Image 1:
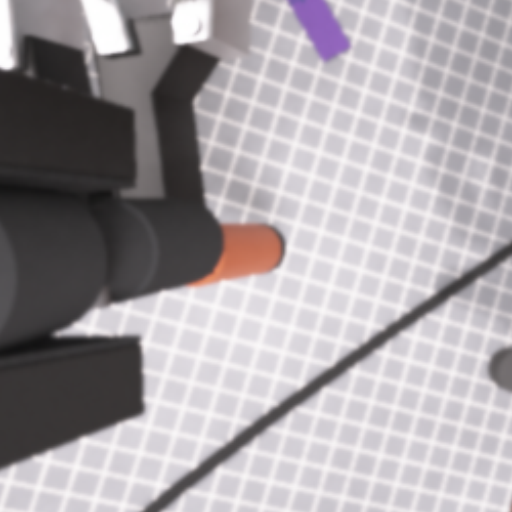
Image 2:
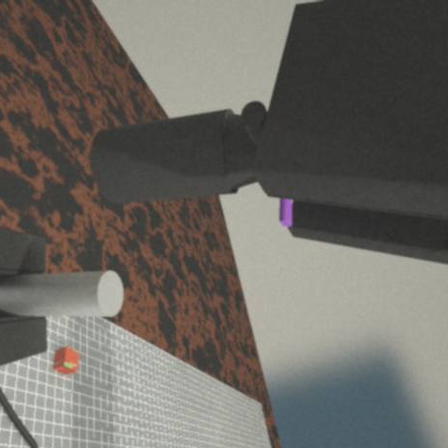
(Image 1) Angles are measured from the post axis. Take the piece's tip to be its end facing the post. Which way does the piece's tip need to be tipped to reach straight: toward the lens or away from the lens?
Away from the lens, by 1.9°.

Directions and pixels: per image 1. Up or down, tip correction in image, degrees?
Down 1.8°

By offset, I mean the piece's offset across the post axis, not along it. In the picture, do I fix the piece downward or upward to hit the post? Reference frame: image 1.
Fix it downward in the picture.

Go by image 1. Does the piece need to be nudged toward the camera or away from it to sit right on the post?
Away from it

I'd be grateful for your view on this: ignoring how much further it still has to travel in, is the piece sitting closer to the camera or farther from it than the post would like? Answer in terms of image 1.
closer
